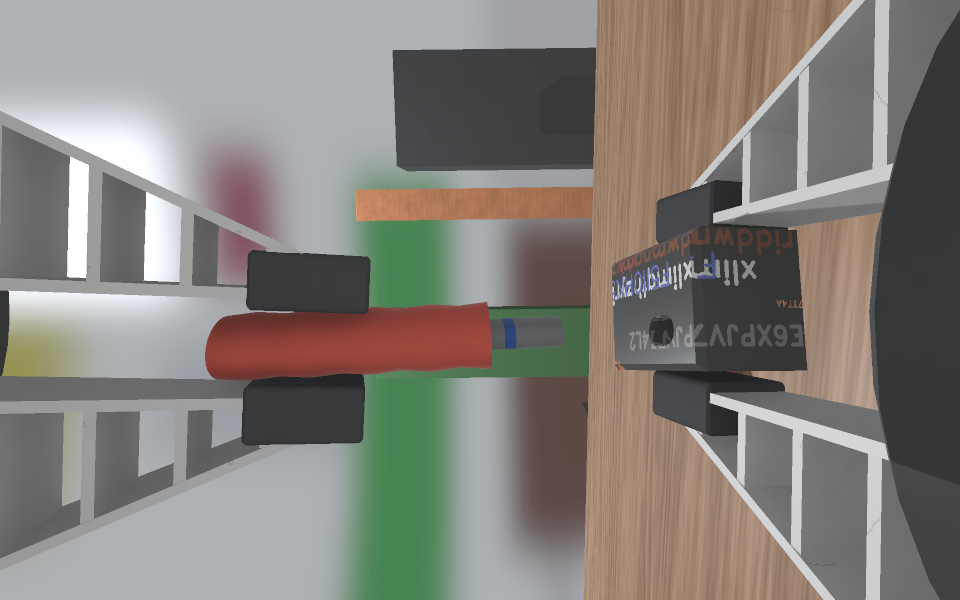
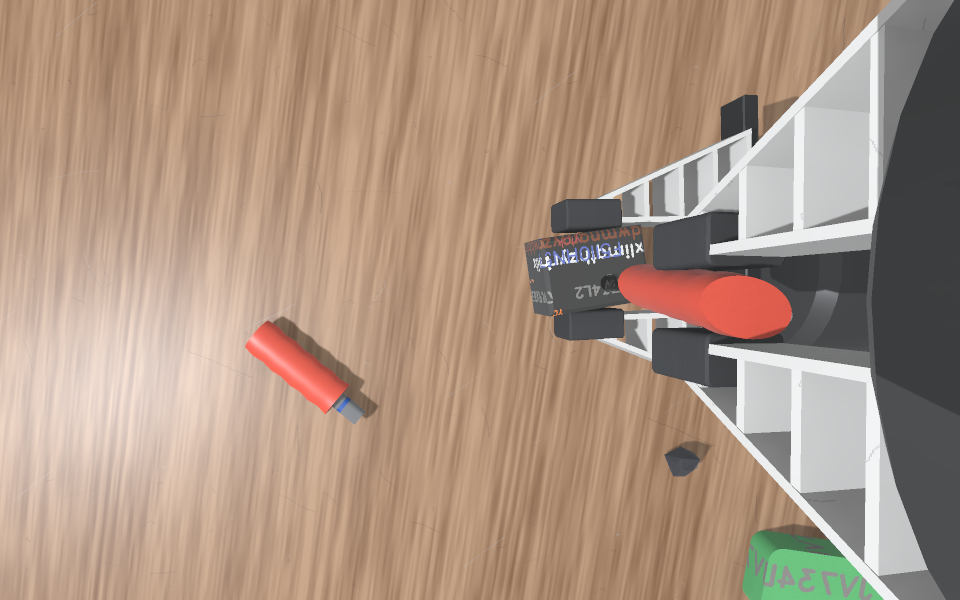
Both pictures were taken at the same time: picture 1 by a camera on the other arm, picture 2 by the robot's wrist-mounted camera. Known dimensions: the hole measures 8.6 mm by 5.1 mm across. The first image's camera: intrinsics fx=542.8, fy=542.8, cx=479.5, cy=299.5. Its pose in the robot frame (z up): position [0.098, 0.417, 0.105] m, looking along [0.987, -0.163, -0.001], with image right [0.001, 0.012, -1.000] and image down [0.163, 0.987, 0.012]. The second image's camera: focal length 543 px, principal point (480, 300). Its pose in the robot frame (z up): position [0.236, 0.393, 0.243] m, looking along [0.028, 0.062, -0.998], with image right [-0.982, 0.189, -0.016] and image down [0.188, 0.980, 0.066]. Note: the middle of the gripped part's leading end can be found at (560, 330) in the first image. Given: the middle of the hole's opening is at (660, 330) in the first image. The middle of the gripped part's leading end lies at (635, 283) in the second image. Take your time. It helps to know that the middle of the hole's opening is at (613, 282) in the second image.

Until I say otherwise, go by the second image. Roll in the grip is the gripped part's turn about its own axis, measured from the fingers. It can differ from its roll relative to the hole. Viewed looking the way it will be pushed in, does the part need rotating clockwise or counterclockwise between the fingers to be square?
counterclockwise
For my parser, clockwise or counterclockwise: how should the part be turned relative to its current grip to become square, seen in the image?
counterclockwise
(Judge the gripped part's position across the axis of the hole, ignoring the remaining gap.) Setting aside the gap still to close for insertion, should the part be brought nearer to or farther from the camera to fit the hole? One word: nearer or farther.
farther
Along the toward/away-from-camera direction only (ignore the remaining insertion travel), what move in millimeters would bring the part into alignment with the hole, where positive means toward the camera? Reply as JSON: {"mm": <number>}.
{"mm": -1.9}
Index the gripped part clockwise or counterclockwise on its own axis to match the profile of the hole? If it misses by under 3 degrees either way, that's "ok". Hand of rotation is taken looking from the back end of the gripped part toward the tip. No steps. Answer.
Counterclockwise
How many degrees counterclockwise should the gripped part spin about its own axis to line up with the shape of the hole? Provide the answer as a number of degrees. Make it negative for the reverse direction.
23
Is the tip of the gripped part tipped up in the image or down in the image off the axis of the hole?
Up
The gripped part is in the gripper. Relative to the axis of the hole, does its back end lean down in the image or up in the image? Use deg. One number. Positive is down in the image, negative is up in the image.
4
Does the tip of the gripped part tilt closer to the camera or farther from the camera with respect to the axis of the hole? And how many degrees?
8 degrees farther
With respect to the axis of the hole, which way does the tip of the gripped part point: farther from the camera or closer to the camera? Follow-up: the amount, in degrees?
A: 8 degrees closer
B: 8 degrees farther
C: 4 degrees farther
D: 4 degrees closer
B
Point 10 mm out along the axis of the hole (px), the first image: (610, 330)
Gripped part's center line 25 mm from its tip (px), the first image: (423, 337)
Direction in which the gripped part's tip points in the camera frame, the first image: [1.00, -0.04, 0.04]
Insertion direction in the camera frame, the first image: [0.98, 0.02, 0.18]
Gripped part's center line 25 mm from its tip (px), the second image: (668, 290)
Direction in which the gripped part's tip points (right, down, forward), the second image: [-0.03, -0.10, 0.99]
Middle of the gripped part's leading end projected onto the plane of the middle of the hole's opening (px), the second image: (608, 283)
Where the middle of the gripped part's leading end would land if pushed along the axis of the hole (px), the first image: (655, 331)
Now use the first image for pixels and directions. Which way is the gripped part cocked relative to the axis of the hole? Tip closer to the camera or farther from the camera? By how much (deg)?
8 degrees closer
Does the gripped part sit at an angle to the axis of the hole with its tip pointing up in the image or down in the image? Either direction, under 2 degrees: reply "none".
Up
